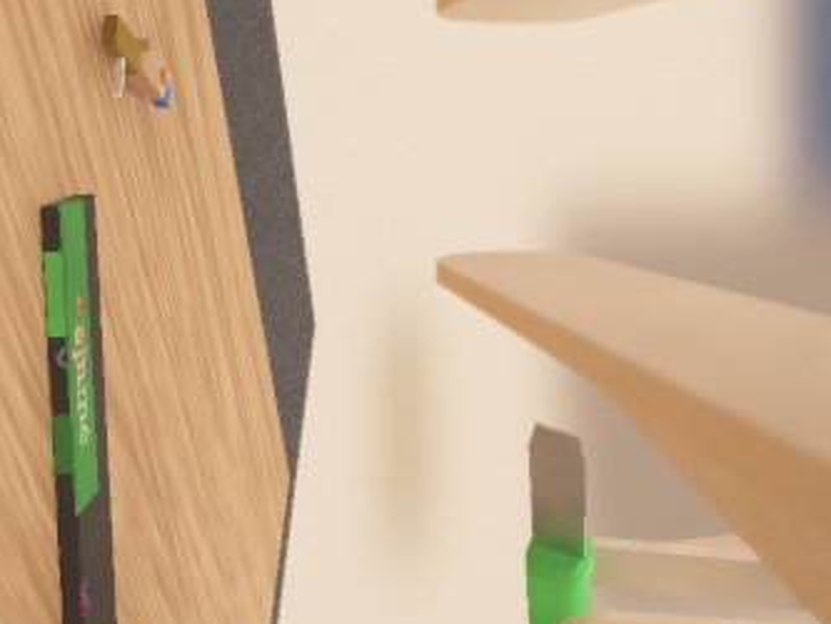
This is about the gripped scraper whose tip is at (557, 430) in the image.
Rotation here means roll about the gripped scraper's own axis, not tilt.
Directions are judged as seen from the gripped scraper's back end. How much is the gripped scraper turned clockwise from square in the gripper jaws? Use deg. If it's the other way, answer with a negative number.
-28
